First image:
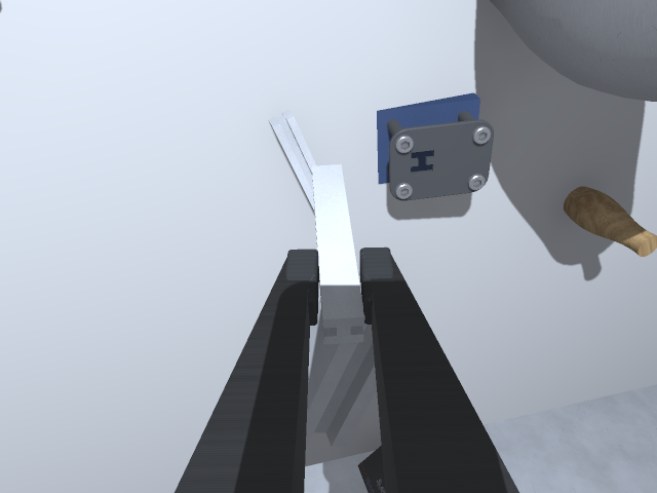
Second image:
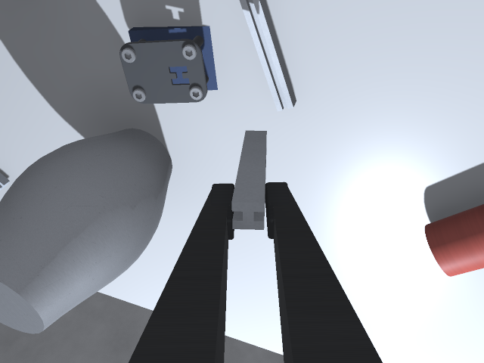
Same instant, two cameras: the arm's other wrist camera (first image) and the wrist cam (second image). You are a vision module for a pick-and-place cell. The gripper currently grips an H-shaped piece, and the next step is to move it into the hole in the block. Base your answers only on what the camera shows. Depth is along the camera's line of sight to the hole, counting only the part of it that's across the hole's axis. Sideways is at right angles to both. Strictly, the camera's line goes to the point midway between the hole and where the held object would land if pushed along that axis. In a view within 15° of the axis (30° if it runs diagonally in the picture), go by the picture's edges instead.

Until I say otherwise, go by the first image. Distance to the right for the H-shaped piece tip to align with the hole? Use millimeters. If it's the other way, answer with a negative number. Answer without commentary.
+32.2
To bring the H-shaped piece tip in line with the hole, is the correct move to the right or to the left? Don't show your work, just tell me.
right
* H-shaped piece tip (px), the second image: [256, 140]
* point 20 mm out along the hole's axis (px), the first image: [436, 185]
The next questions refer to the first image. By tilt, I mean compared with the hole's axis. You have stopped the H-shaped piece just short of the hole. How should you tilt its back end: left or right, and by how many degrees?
Right, 5°
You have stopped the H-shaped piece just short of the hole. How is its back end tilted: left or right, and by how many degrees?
Left, 5°
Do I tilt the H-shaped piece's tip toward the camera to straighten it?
No.
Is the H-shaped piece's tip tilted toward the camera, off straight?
Yes.
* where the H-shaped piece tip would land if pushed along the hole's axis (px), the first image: [317, 133]
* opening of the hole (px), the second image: [179, 75]
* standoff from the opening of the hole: 37.5 mm
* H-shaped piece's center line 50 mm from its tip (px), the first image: [340, 299]
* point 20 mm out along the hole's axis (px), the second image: [168, 90]
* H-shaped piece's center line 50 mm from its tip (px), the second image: [249, 199]
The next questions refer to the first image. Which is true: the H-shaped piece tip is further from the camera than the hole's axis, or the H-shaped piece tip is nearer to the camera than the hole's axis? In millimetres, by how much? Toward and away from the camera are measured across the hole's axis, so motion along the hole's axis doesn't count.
nearer, 30.1 mm
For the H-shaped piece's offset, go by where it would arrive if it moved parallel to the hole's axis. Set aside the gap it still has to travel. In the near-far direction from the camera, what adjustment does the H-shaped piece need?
Move it farther from the camera.
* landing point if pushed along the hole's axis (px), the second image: [261, 105]
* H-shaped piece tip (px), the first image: [326, 177]
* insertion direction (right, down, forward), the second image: [0.10, -0.59, 0.80]
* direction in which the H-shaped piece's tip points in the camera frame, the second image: [0.06, -0.47, 0.88]
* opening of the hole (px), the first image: [422, 162]
